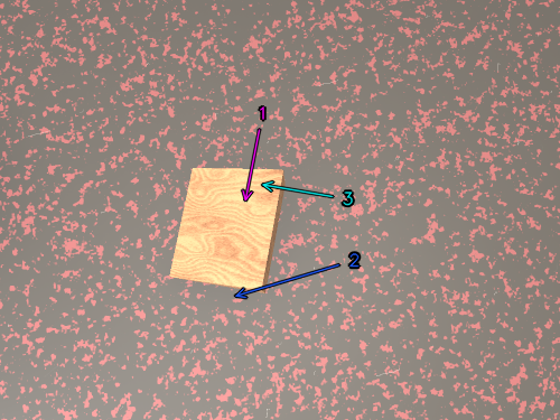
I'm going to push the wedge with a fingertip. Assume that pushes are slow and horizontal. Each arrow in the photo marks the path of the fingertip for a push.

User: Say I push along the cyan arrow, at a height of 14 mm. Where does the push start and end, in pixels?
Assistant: From [332, 196] to [263, 184]

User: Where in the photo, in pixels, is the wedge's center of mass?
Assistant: [238, 229]

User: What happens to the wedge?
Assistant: It slides, and turns counterclockwise by about 20° (seen from above).
